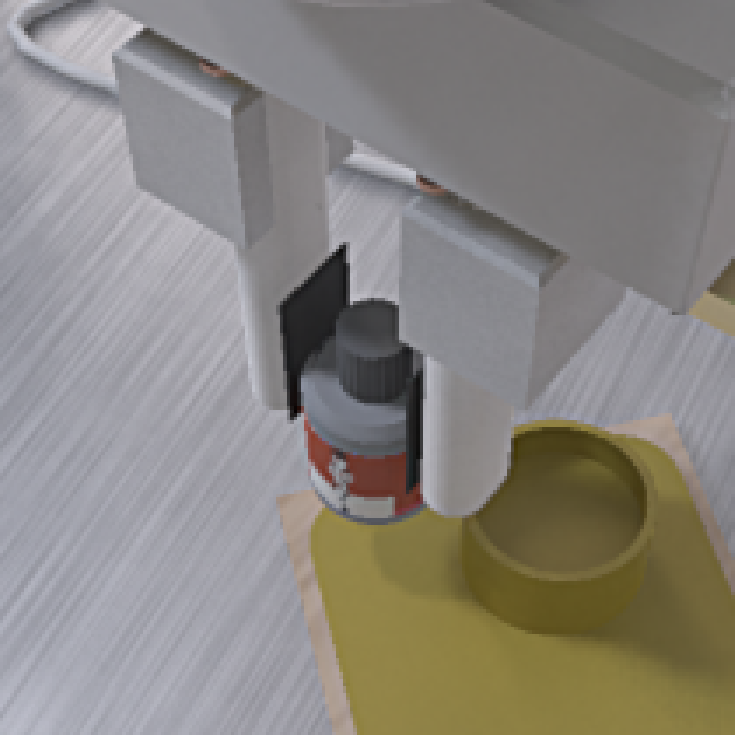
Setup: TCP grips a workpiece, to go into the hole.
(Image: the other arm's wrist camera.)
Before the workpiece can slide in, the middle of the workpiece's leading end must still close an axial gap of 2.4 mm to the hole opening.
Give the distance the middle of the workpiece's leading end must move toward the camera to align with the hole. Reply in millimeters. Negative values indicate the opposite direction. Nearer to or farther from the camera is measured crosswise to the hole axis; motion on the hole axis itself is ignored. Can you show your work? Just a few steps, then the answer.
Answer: Lower end at (377, 473), hole at (560, 497)
Gap along the axis ≈ 2.4 mm
Pushed straight in, it lands at (378, 480)
Its miss has a component of 9.7 px away from the camera
Scale that way ≈ 4.65 px/mm
Offset = 9.7 / 4.65 = 2.1 mm
=> 2.1

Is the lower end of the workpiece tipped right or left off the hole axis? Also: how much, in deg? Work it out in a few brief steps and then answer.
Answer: Lower end at (377, 473)
30 mm back along its center line: (375, 371)
If it were straight, that would be at (372, 364)
The difference has a component of 3.3 px right
At about 6.26 px/mm, that's 3.3 / 6.26 = 0.5 mm
Its tail end leans asin(0.5 / 30) = 1° that way, so its lower end points left
=> Left, 1 degree
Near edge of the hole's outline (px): (560, 572)
